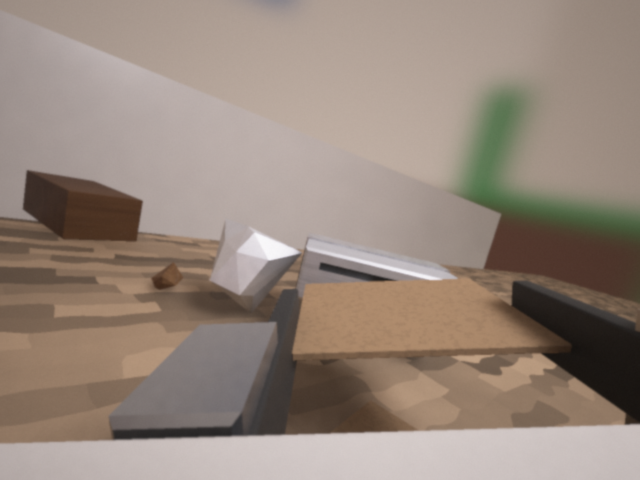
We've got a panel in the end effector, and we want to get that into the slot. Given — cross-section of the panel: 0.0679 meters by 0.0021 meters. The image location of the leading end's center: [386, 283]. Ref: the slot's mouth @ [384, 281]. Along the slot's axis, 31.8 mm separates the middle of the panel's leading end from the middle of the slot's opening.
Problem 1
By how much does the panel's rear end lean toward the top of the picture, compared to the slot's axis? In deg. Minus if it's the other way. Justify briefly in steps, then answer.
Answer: Leading end at [386, 283]
50 mm back along its center line: [422, 339]
If it were straight, that would be at [423, 331]
The difference has a component of 8.3 px toward the bottom of the picture
At about 3.58 px/mm, that's 8.3 / 3.58 = 2.3 mm
Its rear end leans asin(2.3 / 50) = 3° that way, so its leading end points toward the top of the picture
Answer: -3
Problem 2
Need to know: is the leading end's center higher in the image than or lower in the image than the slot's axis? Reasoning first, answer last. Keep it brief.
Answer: Leading end at [386, 283], slot at [384, 281]
Gap along the axis ≈ 31.8 mm
Pushed straight in, it lands at [374, 267]
Its miss has a component of 13.7 px toward the top of the picture
Scale that way ≈ 1.89 px/mm
Offset = 13.7 / 1.89 = 7.2 mm
Answer: Higher
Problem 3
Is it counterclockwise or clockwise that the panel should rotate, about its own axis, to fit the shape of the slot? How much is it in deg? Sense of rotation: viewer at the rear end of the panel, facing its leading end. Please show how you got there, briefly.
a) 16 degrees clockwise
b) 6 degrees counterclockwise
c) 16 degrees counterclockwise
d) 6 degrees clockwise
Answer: Across its leading end, its midline runs from [307, 286] to [466, 280]
Matched to the slot, that would run from [309, 265] to [462, 301]
So it's rolled about 16° counterclockwise
Answer: a
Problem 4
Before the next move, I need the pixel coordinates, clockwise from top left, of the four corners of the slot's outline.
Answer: [320, 262], [450, 293], [448, 300], [318, 269]
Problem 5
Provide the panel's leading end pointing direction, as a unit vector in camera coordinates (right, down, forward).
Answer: [0.01, -0.20, 0.98]
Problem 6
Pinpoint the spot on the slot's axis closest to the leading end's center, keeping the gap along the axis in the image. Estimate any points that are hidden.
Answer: [399, 300]
